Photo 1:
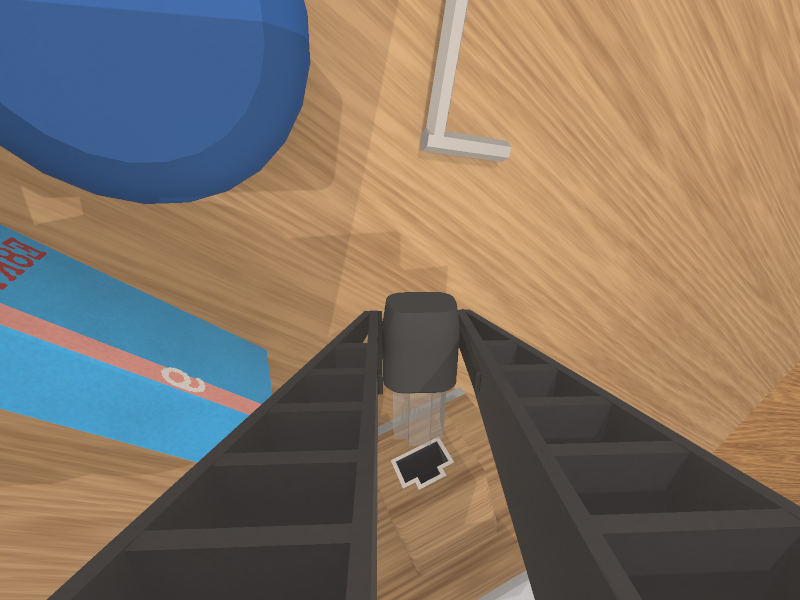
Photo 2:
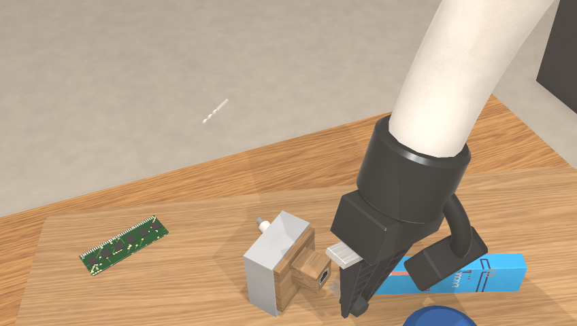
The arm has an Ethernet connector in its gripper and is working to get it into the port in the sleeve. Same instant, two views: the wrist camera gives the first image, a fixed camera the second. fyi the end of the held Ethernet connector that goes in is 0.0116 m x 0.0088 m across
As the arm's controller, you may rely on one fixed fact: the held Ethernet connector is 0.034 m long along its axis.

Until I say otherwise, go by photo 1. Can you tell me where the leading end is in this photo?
(417, 429)
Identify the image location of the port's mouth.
(421, 461)
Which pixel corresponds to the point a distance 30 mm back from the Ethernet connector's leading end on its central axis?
(420, 319)
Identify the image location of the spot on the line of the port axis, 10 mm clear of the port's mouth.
(412, 435)
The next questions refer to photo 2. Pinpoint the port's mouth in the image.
(323, 276)
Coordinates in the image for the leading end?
(333, 283)
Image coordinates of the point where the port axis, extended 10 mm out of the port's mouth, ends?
(334, 281)
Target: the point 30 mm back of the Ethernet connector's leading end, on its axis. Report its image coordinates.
(358, 307)
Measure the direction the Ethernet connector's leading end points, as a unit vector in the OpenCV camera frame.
[-0.66, -0.53, 0.54]
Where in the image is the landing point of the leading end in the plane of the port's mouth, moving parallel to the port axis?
(322, 278)
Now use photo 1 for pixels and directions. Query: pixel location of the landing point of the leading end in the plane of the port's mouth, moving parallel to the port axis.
(426, 455)
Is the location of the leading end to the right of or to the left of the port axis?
Right
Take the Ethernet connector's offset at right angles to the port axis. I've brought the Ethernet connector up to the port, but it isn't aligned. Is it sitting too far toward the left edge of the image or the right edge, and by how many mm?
The right edge, 1.6 mm
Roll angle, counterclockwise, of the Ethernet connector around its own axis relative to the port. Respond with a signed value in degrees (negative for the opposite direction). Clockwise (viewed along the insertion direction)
-18
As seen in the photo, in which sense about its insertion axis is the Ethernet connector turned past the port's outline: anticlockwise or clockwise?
clockwise
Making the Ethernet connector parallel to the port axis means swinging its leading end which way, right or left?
Right
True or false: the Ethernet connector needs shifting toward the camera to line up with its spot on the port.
True
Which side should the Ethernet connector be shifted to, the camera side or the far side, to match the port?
The camera side, 1.1 mm.
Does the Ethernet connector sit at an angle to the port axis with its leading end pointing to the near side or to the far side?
Near side
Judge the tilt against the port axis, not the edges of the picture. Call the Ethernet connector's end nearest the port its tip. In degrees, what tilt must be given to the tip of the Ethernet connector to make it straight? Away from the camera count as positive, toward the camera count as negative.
+5°
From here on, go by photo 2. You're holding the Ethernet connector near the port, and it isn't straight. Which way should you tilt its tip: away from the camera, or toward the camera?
toward
